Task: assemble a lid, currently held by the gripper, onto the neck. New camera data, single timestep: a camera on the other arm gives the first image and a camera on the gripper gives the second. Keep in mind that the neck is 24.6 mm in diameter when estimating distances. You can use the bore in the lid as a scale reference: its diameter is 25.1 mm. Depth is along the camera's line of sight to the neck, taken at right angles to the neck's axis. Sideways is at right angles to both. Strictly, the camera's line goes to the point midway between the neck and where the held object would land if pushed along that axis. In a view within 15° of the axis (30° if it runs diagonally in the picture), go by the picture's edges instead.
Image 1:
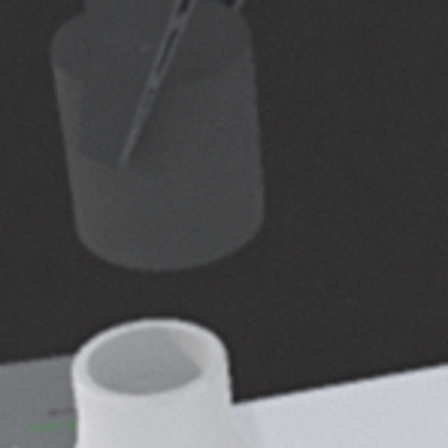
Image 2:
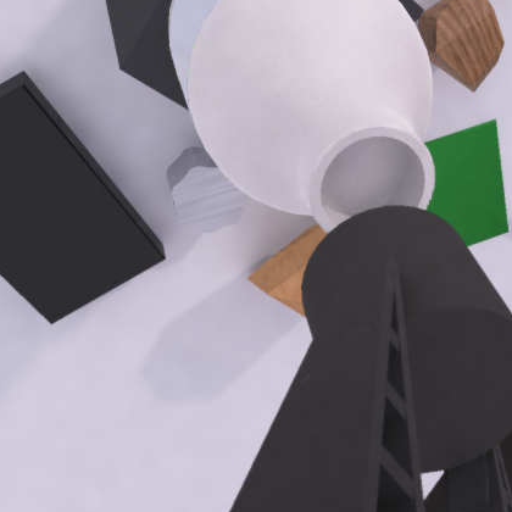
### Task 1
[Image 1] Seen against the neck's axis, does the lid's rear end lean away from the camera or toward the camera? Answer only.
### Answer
Toward

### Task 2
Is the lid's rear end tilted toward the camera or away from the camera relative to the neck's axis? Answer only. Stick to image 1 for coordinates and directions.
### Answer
Toward

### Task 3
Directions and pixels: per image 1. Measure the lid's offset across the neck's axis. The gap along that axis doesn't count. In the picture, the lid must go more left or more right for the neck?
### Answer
More left

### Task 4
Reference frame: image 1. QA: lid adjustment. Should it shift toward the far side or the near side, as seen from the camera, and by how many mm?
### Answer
Far side, 3 mm

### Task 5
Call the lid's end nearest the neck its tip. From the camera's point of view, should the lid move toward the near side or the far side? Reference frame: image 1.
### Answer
Toward the far side.
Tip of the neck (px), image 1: (148, 360)
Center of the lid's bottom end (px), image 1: (170, 217)
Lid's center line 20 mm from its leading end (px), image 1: (157, 101)
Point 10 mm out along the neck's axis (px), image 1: (142, 306)
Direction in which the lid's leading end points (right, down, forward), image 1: [0.03, 0.79, 0.61]
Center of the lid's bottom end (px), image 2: (387, 285)
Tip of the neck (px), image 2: (373, 188)
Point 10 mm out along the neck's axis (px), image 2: (390, 214)
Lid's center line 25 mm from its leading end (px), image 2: (430, 375)
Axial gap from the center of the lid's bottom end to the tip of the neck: 27 mm
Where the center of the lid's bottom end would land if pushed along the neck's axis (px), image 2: (344, 208)
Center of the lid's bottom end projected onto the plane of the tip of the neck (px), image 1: (187, 364)

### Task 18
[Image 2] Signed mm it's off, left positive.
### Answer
7 mm
